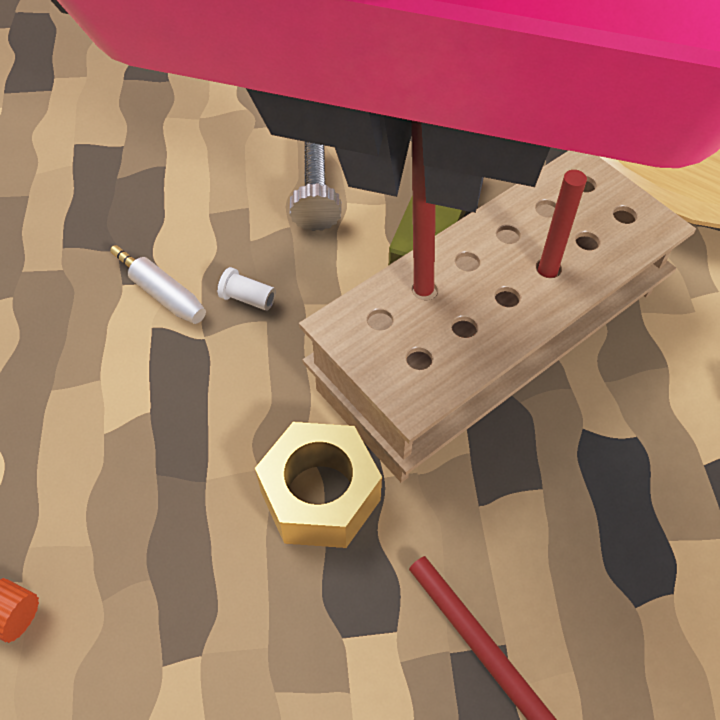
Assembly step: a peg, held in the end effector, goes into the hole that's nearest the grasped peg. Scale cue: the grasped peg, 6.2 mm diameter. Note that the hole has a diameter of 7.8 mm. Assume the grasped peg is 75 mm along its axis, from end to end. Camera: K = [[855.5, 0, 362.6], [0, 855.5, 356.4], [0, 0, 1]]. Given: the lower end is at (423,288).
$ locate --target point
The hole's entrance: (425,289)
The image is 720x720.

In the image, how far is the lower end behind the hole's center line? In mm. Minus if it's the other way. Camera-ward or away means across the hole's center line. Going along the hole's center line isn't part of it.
-1

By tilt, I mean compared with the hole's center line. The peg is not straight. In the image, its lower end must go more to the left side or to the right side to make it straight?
left

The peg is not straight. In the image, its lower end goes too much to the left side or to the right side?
right

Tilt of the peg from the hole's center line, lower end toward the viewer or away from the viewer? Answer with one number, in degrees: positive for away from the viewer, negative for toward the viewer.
0
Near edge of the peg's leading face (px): (423,296)
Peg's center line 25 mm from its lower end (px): (424,232)
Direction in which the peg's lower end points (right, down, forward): [0.06, 0.56, 0.83]
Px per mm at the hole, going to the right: 3.3
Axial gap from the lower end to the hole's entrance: 1 mm
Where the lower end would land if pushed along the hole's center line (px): (423,291)
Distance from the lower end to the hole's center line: 1 mm
